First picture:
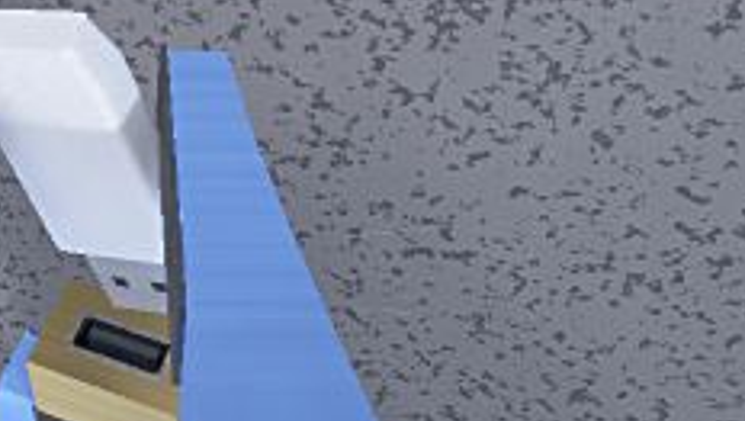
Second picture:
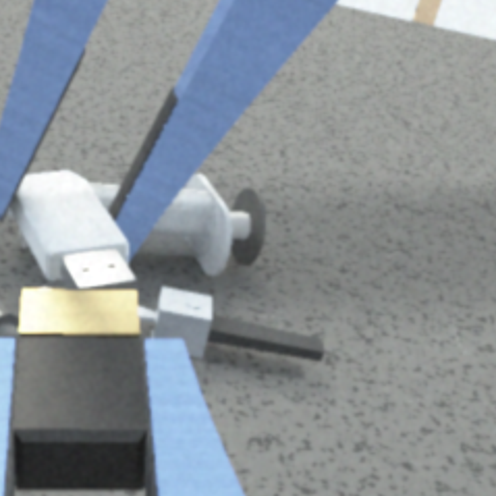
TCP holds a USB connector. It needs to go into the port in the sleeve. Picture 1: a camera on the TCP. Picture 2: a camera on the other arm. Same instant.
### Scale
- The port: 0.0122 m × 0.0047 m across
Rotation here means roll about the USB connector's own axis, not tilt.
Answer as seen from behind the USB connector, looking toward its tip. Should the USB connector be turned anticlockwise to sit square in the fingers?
Yes
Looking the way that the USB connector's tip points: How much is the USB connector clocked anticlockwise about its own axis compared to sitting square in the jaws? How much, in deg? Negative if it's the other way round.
-26
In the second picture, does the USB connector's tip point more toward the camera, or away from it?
Toward
